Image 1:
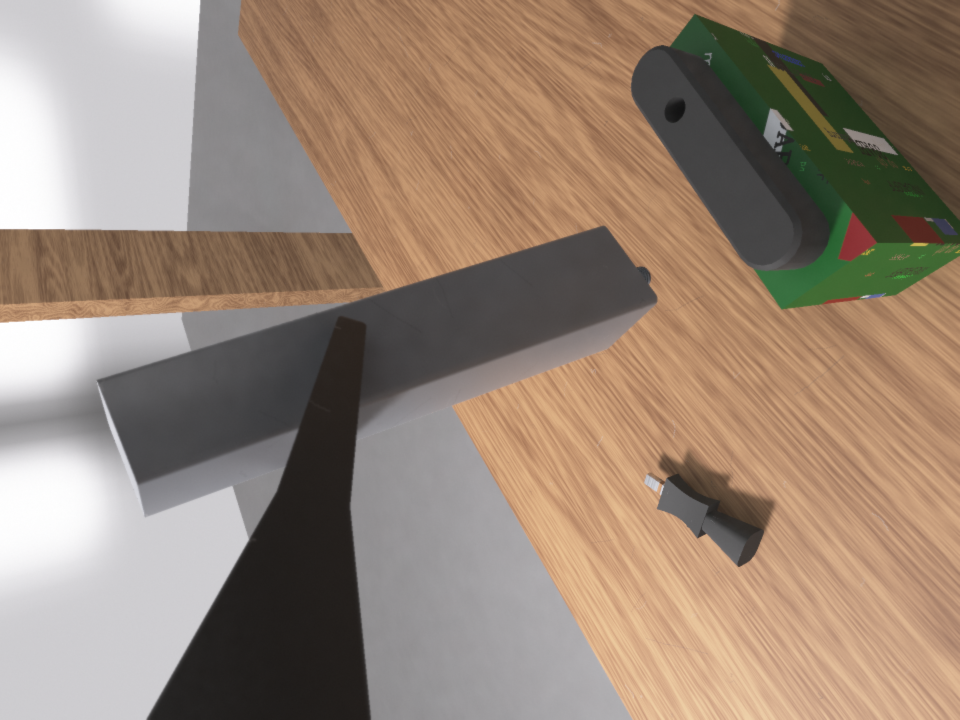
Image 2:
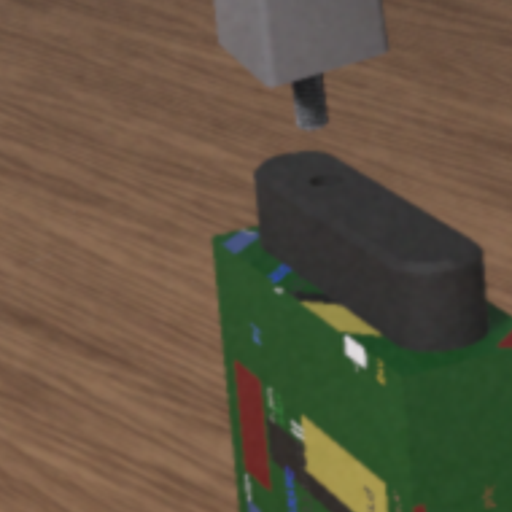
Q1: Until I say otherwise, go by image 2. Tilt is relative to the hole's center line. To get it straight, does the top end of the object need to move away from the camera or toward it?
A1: Away

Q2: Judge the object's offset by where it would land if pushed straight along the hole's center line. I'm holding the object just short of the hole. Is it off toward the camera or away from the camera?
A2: It's off toward the camera.

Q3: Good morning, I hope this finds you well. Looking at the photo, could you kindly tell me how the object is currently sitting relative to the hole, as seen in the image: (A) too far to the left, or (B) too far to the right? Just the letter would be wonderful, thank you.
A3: A

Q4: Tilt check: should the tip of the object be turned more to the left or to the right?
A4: left

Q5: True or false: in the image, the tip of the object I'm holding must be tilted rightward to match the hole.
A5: False

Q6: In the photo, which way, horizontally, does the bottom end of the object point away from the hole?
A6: Right
